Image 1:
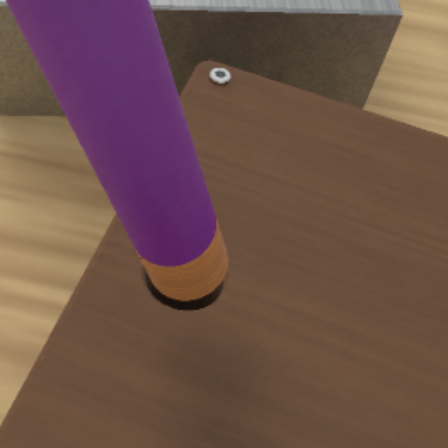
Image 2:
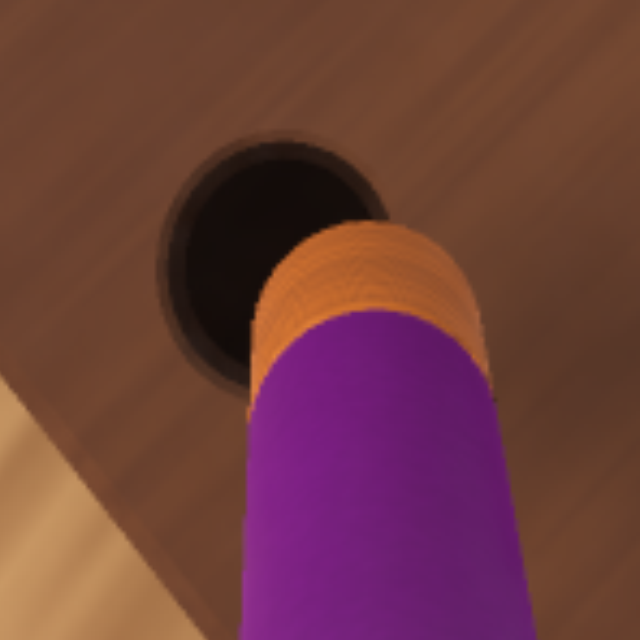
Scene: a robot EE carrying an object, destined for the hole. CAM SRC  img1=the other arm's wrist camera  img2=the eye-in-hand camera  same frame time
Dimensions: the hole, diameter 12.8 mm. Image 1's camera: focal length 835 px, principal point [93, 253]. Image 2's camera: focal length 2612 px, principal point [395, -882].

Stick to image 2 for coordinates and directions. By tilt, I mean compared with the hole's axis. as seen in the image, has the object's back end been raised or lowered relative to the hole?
it's been lowered.
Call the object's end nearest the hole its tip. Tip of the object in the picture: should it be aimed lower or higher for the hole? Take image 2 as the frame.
lower
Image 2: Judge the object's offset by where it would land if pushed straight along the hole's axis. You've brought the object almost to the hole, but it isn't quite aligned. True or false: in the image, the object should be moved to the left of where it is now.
True
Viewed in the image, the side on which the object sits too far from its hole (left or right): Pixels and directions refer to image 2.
Right
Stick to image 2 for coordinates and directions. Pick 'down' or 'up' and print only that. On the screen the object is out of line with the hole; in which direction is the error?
down
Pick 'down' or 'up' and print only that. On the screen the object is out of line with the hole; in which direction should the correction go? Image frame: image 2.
up
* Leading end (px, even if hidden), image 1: [189, 266]
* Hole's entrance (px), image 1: [184, 274]
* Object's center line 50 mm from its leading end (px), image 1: [96, 42]
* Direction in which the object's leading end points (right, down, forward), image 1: [0.27, 0.44, 0.86]
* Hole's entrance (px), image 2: [282, 264]
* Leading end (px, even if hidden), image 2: [366, 330]
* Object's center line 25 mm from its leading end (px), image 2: [382, 572]
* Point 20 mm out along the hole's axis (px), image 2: [281, 265]
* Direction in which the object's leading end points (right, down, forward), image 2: [-0.04, 0.06, 1.00]
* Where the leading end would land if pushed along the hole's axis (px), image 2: [361, 326]
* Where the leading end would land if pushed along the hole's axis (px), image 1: [180, 302]
